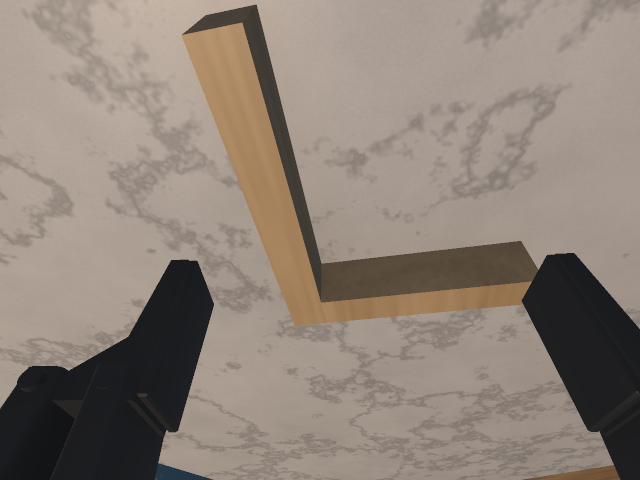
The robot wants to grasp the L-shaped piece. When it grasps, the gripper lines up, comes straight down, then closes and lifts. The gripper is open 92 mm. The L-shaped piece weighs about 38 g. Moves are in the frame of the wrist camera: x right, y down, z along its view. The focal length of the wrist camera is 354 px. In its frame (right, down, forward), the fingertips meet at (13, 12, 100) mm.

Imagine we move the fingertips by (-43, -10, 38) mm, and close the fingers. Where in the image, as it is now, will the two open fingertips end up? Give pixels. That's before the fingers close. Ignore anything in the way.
(128, 246) and (361, 242)

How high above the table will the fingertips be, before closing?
10 mm

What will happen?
It's held firmly, and lifts cleanly.

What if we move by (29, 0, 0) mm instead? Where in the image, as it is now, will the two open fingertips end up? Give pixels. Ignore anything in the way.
(306, 282) and (634, 277)

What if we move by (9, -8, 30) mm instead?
(258, 250) and (508, 246)
